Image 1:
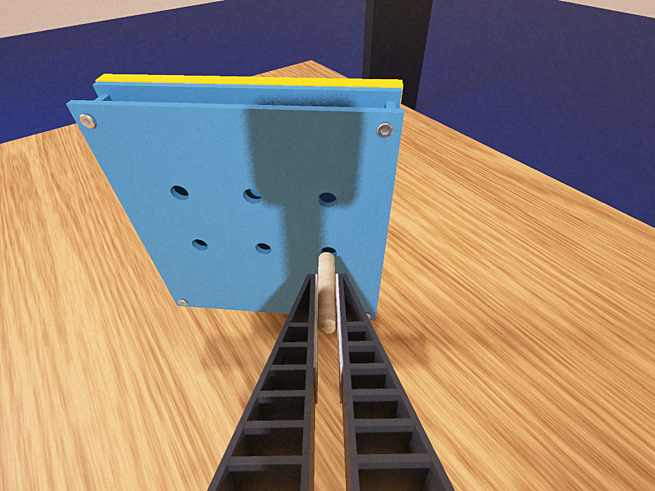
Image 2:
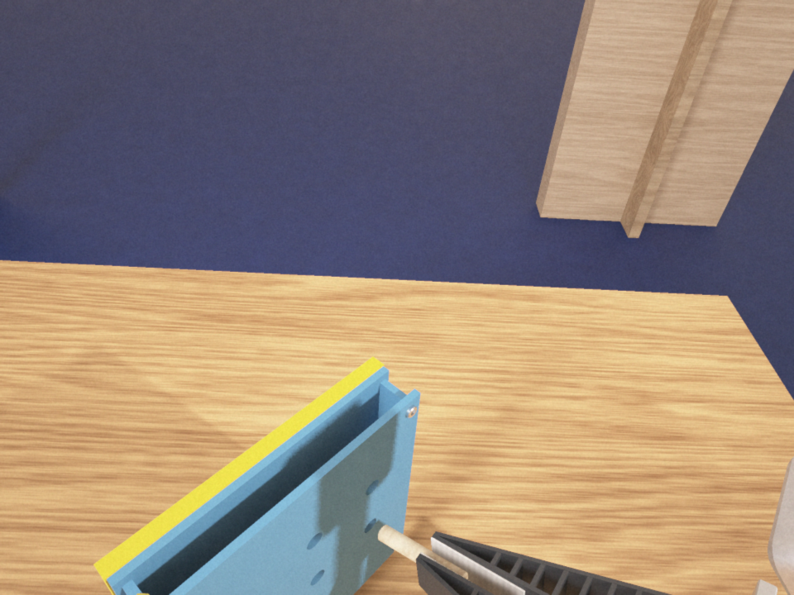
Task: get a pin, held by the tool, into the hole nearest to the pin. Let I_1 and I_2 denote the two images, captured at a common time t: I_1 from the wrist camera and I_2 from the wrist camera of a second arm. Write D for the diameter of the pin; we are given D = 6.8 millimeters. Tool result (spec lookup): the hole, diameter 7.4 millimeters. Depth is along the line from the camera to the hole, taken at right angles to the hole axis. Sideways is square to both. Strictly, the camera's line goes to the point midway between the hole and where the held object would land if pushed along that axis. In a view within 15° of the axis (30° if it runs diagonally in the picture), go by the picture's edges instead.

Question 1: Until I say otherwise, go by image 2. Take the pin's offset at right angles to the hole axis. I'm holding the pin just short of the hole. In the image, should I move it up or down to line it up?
down

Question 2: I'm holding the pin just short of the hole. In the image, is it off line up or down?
up

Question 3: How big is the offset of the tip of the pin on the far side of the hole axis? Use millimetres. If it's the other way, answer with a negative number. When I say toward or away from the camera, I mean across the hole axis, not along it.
-3.7

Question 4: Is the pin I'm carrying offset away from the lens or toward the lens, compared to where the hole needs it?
It's offset toward the lens.

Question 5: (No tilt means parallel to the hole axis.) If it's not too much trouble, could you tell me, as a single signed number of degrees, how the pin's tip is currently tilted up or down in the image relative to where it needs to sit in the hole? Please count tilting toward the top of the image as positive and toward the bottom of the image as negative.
-10.0°

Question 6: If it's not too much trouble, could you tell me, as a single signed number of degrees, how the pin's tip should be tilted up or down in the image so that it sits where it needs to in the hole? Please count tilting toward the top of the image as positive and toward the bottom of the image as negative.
+10.0°

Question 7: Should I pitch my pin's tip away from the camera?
No.

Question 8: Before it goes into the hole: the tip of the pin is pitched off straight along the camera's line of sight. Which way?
Away from the lens

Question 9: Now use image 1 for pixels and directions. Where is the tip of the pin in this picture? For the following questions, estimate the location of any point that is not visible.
(326, 257)

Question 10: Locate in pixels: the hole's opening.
(328, 252)

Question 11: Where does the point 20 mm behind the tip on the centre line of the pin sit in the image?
(326, 288)

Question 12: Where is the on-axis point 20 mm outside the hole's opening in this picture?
(323, 287)

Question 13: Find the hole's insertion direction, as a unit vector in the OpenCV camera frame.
[0.10, -0.71, 0.69]

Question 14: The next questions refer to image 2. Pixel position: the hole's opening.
(370, 525)

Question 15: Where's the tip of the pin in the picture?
(381, 531)

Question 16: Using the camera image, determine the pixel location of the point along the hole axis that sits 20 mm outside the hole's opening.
(405, 557)

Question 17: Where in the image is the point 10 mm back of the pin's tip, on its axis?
(401, 543)

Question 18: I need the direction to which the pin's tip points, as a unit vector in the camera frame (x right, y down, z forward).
[-0.81, -0.27, 0.53]

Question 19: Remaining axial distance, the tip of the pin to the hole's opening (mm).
6.7 mm

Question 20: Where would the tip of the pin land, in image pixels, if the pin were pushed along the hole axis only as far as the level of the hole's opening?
(370, 521)

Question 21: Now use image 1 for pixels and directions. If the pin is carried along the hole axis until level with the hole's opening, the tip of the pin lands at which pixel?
(328, 246)

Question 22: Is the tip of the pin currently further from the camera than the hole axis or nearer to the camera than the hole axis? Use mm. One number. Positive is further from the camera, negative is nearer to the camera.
-3.9

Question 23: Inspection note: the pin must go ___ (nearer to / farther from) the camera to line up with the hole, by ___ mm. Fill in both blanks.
Farther from, 3.9 mm
